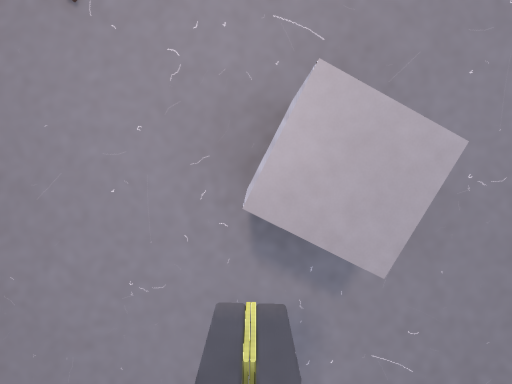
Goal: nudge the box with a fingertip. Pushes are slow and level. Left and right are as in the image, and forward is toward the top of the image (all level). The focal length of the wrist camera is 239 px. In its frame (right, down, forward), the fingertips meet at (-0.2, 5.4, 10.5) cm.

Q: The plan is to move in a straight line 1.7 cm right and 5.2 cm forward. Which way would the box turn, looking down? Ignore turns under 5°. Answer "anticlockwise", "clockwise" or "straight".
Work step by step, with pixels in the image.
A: The push goes from (250, 315) to (292, 197).
In the image, it goes mostly up.
The center of mass is at (329, 171). Projected to the push's height, it's at (344, 174).
The push's line passes left of the center of mass.
Pushing up, left of the center of mass, turns it clockwise.
Answer: clockwise

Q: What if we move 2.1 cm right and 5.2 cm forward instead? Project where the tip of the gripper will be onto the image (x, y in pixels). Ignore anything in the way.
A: (300, 197)

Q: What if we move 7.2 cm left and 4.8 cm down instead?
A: (138, 266)

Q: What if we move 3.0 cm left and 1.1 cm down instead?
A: (188, 301)

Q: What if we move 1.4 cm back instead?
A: (250, 343)
